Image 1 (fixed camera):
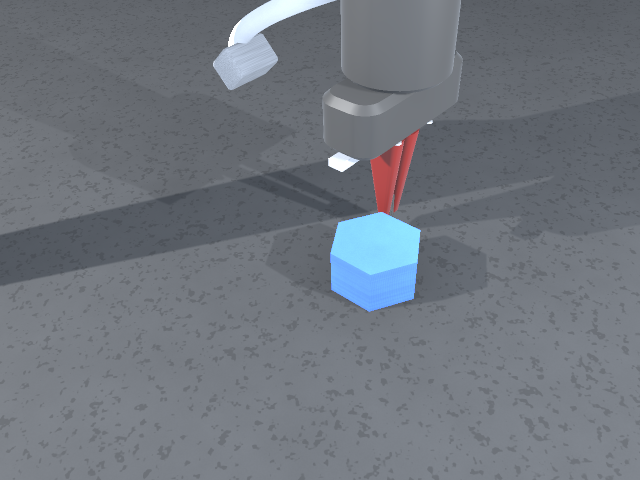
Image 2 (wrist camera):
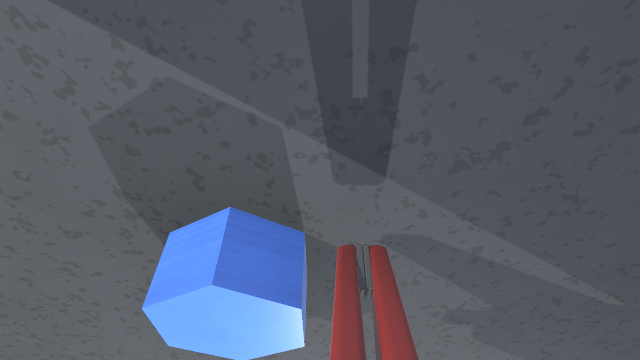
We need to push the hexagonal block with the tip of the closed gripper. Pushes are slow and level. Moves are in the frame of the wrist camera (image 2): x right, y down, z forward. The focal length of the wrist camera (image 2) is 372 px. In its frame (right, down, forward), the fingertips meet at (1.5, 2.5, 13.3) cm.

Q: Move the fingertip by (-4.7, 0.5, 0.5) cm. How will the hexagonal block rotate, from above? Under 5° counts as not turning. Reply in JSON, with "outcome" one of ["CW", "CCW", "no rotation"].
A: {"outcome": "CCW"}

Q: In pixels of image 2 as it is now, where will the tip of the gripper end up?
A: (232, 259)

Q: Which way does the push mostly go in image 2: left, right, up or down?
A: left

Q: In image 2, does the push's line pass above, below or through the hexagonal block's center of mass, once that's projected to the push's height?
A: Above it
